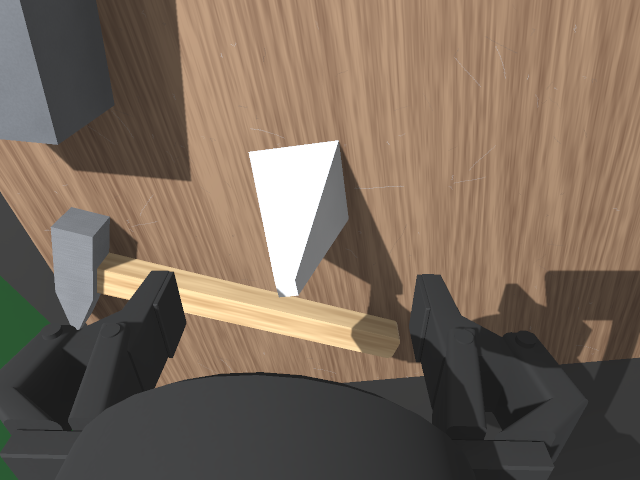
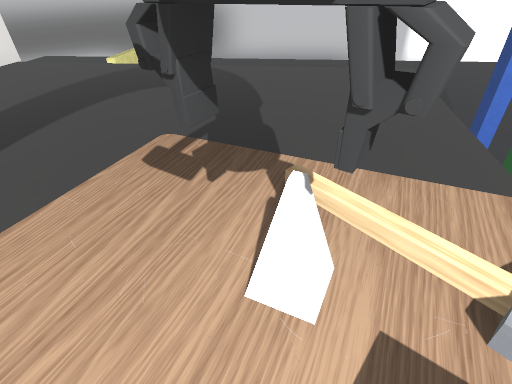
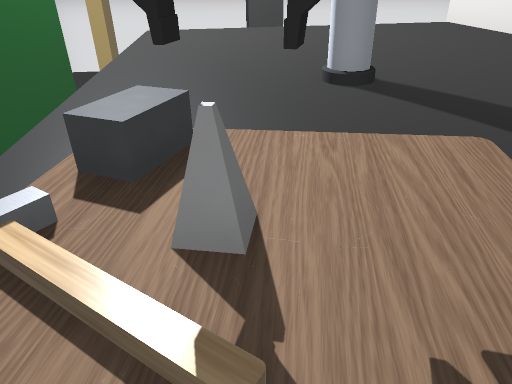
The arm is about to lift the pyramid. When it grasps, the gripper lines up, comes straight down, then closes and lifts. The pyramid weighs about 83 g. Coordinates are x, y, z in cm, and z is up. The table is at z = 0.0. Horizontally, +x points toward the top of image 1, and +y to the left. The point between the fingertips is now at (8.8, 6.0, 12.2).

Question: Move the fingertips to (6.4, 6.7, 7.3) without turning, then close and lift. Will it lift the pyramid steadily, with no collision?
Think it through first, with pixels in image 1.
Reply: Open fingertips: (208, 266) and (373, 268)
Their height above the table: 7.3 cm
Way in: clear.
The fingers overlap it by 1.8 cm from their tips.
Width at the pads: 1.8 cm
Once gripped, the pads press on it about 15° from head-on.
Weight: about 83 g
Center of mass: (297, 210), 0.0 cm horizontally from the middle of where it's gripped
The pads can hold that.
Answer: Yes
